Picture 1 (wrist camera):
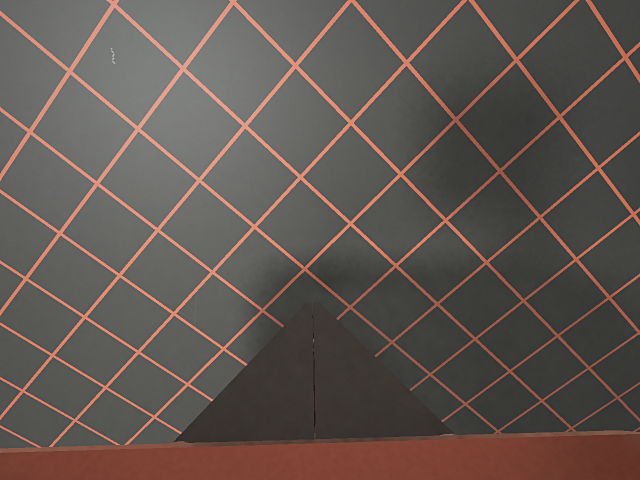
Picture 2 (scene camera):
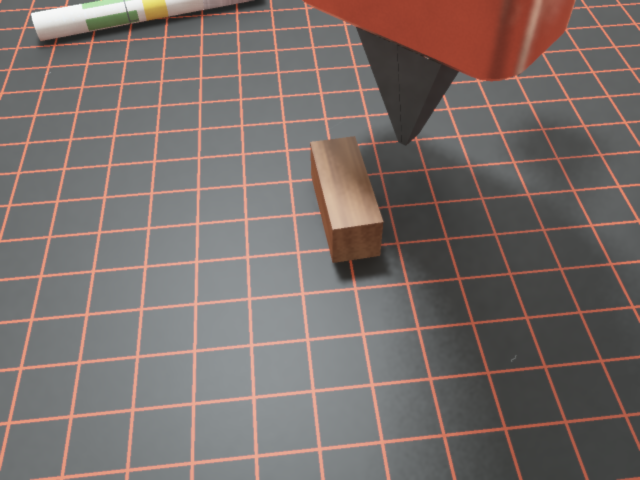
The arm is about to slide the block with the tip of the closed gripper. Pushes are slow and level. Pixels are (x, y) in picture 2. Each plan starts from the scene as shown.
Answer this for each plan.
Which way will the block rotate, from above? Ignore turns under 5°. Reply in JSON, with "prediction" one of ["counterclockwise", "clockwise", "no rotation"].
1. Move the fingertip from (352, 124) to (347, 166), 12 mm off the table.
{"prediction": "no rotation"}
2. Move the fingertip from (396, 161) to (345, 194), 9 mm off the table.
{"prediction": "counterclockwise"}
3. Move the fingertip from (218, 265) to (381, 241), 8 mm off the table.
{"prediction": "counterclockwise"}
